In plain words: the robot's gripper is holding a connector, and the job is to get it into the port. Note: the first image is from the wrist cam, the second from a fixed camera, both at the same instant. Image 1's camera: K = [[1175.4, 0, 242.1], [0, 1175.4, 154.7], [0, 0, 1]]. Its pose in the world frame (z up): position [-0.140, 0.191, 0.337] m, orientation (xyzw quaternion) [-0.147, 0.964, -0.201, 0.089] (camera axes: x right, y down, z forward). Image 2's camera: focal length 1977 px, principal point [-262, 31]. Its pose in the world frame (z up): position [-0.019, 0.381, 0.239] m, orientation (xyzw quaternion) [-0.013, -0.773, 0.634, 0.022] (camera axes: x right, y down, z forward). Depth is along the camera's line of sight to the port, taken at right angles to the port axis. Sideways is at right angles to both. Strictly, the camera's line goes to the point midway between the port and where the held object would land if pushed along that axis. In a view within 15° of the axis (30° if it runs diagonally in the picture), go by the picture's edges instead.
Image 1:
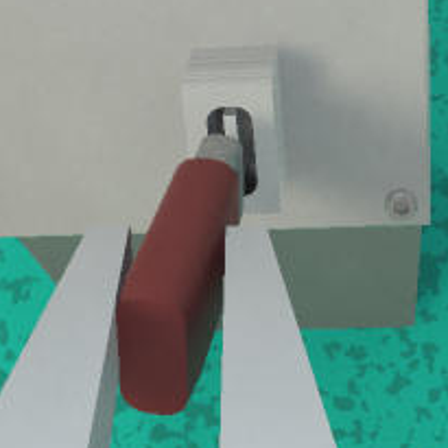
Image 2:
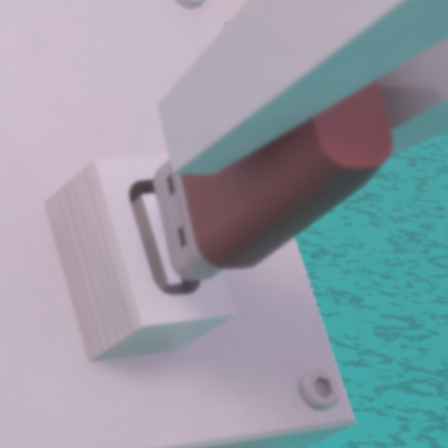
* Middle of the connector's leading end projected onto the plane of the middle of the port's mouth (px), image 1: [226, 156]
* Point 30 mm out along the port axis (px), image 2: [278, 153]
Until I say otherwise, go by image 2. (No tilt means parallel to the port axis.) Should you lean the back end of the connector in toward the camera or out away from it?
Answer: away
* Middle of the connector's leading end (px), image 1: [222, 178]
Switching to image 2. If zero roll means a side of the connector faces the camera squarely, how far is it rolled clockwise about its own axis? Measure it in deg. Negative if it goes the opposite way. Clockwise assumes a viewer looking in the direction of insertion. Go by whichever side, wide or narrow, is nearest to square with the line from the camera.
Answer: 33
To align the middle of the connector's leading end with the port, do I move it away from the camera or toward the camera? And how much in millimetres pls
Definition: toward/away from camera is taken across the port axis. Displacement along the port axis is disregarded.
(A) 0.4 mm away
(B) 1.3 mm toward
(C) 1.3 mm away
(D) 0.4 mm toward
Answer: C
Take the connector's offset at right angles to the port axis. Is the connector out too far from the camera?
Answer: No
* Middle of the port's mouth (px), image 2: [164, 236]
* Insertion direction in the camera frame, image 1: [0.08, -0.48, 0.87]
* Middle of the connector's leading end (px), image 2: [185, 222]
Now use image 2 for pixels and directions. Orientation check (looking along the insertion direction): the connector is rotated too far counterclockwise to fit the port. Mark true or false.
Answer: False
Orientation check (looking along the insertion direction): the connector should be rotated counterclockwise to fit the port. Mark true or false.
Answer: True
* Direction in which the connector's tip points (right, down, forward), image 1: [0.18, -0.49, 0.85]
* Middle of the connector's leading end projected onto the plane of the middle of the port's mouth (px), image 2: [159, 241]
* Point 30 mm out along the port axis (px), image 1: [215, 250]
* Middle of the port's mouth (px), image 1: [232, 152]
